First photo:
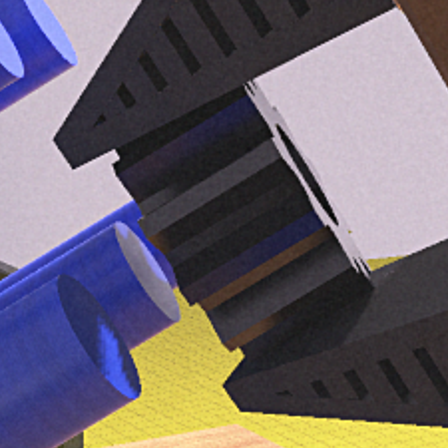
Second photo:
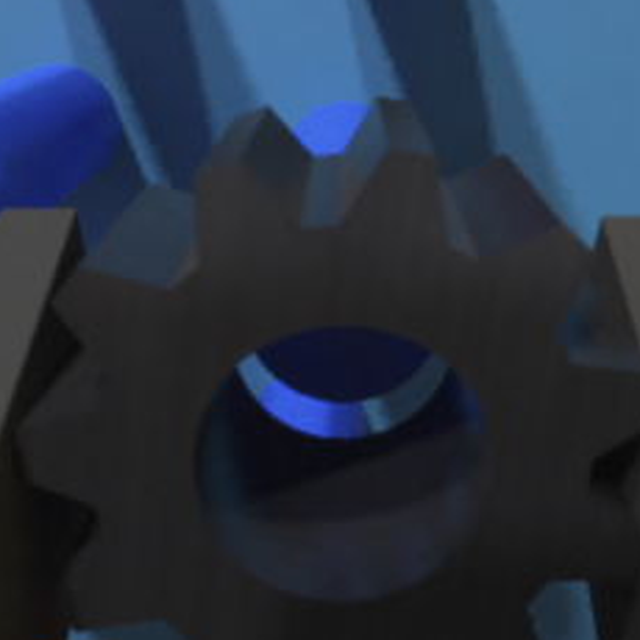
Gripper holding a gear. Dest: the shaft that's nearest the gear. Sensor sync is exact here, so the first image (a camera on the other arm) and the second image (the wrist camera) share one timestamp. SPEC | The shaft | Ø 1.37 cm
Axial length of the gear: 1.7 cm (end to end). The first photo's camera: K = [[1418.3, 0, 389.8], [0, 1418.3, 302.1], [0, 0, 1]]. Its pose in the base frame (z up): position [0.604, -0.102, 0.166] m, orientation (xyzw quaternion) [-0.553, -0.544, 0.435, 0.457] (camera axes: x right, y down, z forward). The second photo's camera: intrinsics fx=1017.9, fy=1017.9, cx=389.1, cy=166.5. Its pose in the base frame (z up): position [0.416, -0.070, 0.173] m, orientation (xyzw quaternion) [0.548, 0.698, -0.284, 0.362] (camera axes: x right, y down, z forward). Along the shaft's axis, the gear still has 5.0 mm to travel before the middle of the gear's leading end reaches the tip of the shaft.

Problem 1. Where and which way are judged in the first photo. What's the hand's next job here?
It's lined up and straight, so push it straight on.
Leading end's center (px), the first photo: [184, 250]
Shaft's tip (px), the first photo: [148, 271]
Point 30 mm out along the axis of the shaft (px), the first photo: [366, 139]
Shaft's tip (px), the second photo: [343, 309]
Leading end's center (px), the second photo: [343, 335]
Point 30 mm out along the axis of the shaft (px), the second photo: [341, 569]
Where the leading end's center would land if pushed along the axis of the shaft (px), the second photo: [344, 308]
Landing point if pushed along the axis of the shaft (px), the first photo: [148, 271]
